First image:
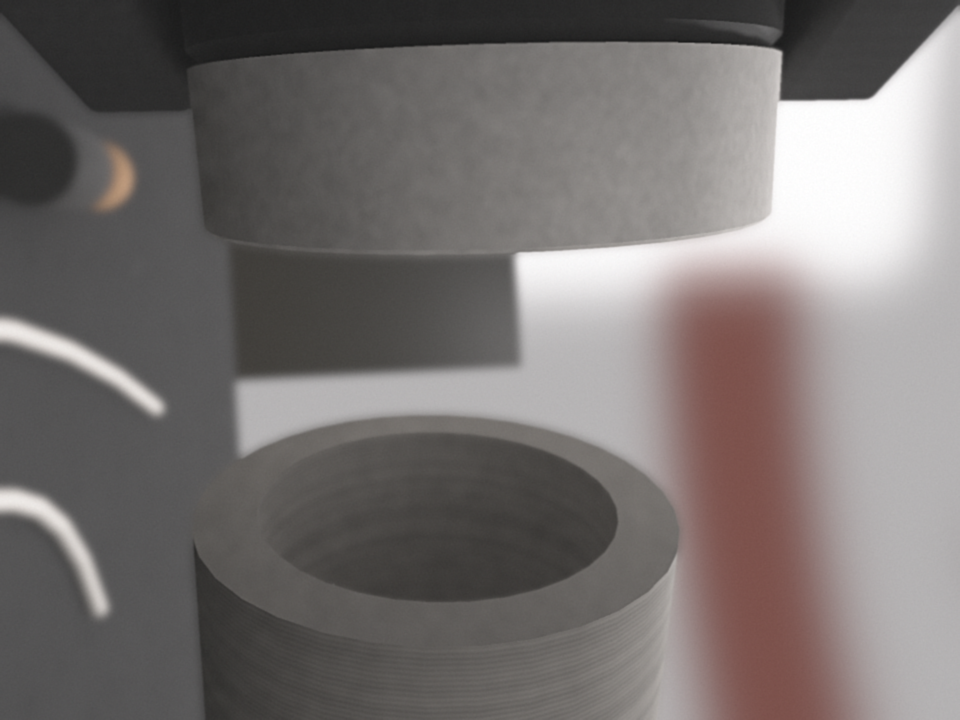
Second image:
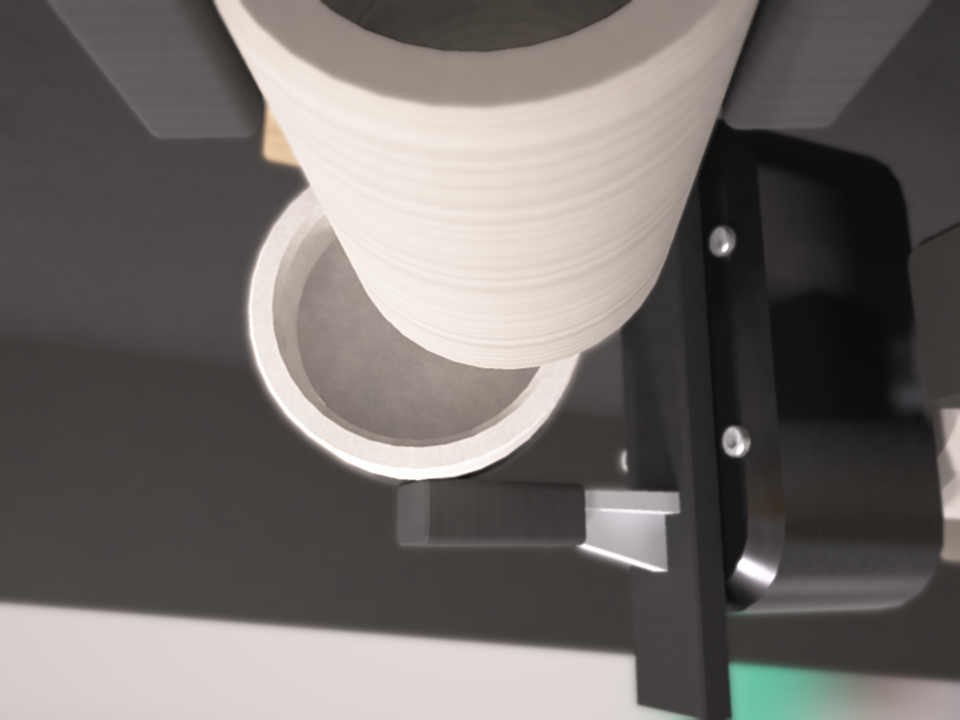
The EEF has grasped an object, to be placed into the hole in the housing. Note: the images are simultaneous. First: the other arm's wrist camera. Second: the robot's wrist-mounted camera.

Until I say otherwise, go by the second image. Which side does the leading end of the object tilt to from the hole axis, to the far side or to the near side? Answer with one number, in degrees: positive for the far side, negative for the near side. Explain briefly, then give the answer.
Leading end at [508, 213]
30 mm back along its center line: [497, 63]
If it were straight, that would be at [518, 83]
The difference has a component of 22.3 px to the far side
At about 10.62 px/mm, that's 22.3 / 10.62 = 2.1 mm
Its back end leans asin(2.1 / 30) = 4° that way, so its leading end points to the near side
Answer: -4
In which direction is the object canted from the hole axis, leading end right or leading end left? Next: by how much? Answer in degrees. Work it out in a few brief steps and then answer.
Leading end at [508, 213]
30 mm back along its center line: [497, 63]
If it were straight, that would be at [518, 83]
The difference has a component of 18.8 px left
At about 11.64 px/mm, that's 18.8 / 11.64 = 1.6 mm
Its back end leans asin(1.6 / 30) = 3° that way, so its leading end points right
Answer: Right, 3°
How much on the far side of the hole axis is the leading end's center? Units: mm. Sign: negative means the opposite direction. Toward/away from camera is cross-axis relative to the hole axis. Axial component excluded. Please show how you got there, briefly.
The second image: leading end at [508, 213], hole at [418, 301]
The first image: leading end at [439, 501], hole at [487, 215]
Let g be the gap along the axis, d the offset away from the second image's camera, and s the offset to the right in the second image
s ≈ 12.3 mm
In the second image it looks 7.6 mm out along the axis: 0.28 g + 0.95 d - 0.17 s = 7.6
In the first image it looks 22.6 mm out along the axis: 0.99 g - 0.01 d + 0.1 s = 22.6
Solving: g = 21.6 mm, d = 3.8 mm
Answer: 3.8
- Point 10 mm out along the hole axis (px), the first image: [490, 327]
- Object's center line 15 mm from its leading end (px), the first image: [435, 658]
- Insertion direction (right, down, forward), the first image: [-0.03, -0.97, -0.26]
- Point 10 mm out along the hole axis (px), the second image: [412, 280]
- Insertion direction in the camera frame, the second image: [0.00, 0.21, 0.98]
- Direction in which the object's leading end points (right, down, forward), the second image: [0.06, 0.27, 0.96]
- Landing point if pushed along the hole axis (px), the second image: [503, 269]
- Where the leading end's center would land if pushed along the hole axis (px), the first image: [428, 234]
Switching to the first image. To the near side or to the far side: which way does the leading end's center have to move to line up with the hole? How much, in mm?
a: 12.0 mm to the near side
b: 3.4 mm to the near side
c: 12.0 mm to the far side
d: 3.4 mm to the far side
c
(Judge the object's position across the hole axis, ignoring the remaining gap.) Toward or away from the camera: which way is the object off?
Toward the camera
